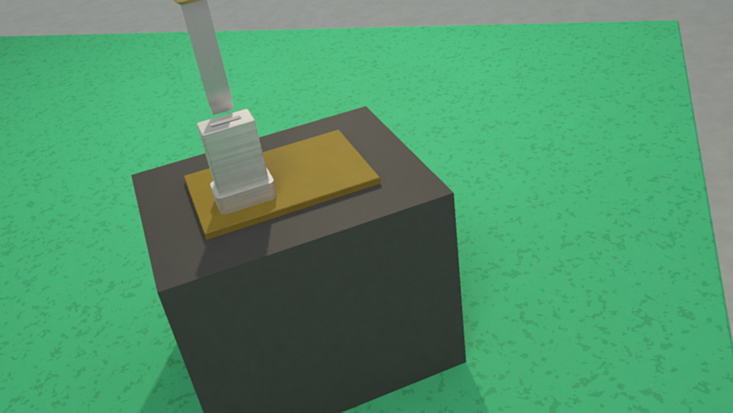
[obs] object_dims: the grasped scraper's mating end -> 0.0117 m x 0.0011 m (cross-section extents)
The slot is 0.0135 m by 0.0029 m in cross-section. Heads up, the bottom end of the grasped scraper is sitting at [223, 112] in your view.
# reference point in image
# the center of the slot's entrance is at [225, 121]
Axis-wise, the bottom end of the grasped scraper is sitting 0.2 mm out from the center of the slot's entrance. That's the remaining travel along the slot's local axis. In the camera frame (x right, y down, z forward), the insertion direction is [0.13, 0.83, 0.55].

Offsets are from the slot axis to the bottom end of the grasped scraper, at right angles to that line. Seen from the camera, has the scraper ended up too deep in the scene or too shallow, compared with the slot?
Too deep
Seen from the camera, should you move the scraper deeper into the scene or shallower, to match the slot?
Shallower
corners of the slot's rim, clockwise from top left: [210, 124], [238, 116], [239, 118], [212, 126]
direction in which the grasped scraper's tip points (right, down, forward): [0.13, 0.83, 0.55]
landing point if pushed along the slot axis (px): [223, 112]
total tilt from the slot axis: 0°
